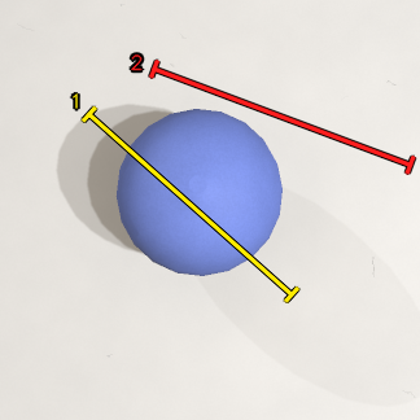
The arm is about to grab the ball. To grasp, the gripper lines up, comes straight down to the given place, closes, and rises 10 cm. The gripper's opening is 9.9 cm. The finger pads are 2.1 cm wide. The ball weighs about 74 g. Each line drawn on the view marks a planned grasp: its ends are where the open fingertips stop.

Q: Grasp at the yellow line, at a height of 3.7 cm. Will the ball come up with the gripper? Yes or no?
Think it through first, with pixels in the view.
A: Open fingertips: (89, 114) and (291, 294)
Way in: clear.
The fingers overlap it by 2.5 cm from their tips.
Width at the pads: 5.9 cm
Once gripped, the pads press on it about 10° from head-on.
Weight: about 74 g
Center of mass: (199, 193), 0.6 cm horizontally from the middle of where it's gripped
The pads can hold that.
Answer: Yes
